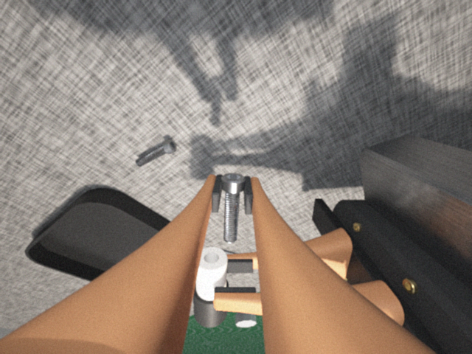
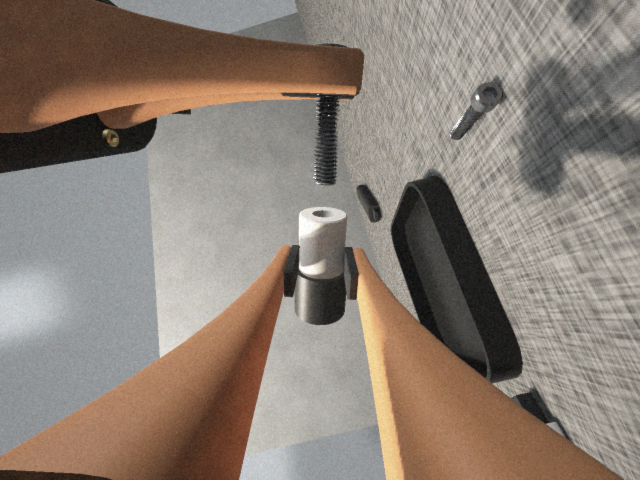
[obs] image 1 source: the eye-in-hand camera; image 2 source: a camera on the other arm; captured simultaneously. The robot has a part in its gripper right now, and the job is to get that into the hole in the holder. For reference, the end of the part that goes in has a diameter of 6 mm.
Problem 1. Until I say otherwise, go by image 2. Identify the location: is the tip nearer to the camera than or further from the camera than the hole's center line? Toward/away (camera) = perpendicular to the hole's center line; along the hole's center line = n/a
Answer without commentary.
Nearer
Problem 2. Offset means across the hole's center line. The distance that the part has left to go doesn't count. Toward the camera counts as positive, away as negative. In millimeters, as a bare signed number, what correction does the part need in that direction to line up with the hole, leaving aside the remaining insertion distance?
-7.9
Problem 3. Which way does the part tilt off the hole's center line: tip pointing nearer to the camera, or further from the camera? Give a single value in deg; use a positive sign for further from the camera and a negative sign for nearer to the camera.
0
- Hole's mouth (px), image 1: [211, 257]
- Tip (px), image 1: [230, 239]
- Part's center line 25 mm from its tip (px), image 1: [233, 186]
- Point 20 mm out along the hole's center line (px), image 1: [212, 219]
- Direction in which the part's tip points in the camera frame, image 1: [-0.05, 0.93, 0.37]
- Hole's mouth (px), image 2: [323, 213]
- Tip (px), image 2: [324, 183]
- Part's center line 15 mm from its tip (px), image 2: [327, 119]
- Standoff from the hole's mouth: 10.7 mm
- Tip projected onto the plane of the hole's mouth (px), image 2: [323, 222]
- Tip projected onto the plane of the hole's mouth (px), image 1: [229, 258]
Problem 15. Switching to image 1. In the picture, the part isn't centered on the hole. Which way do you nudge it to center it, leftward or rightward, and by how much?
Leftward, 7.9 mm
